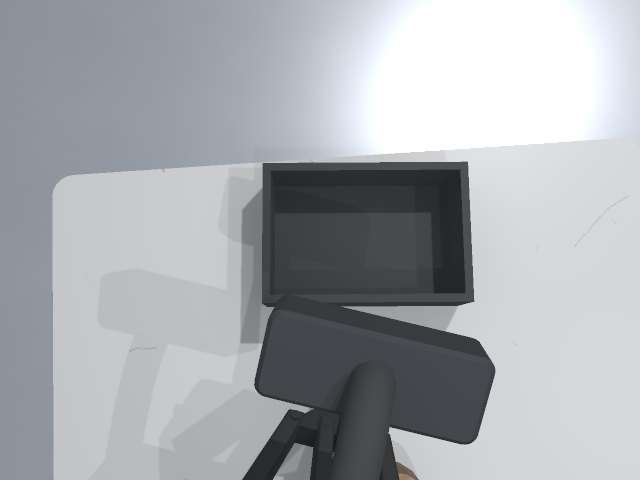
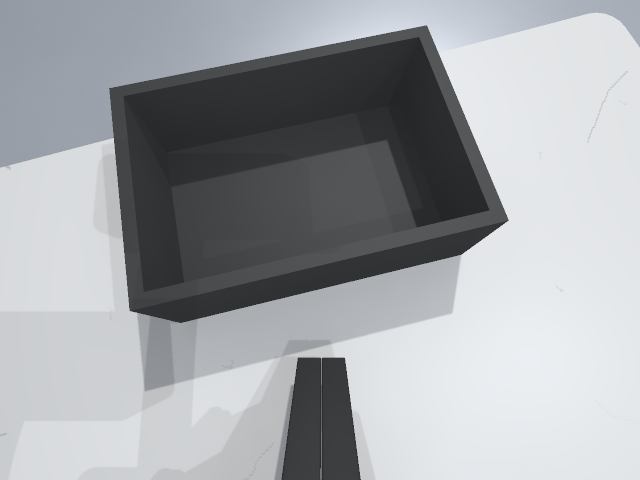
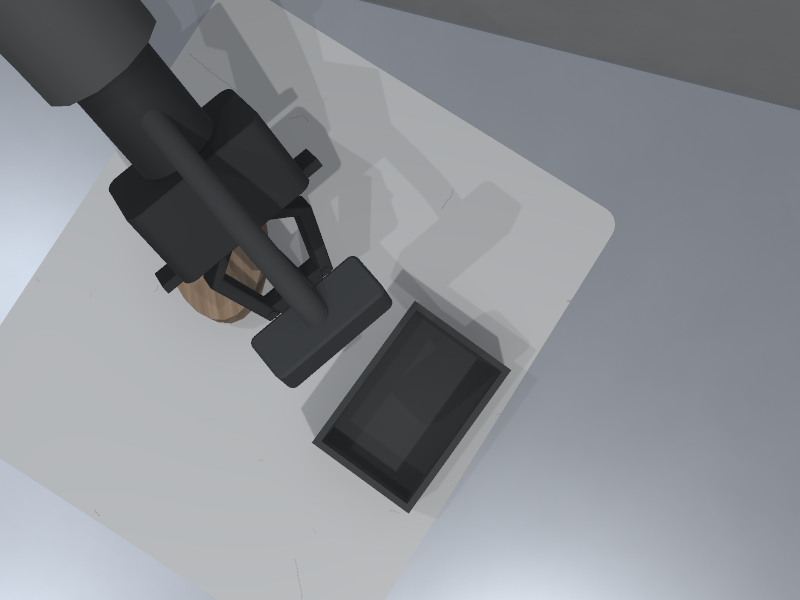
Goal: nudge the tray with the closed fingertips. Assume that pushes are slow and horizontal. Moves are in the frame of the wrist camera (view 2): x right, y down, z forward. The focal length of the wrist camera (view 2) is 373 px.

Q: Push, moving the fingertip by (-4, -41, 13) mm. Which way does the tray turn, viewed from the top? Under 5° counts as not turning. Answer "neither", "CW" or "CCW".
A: neither

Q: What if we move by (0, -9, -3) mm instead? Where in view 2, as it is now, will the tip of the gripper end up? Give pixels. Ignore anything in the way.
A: (321, 348)

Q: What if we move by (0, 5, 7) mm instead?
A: (321, 381)
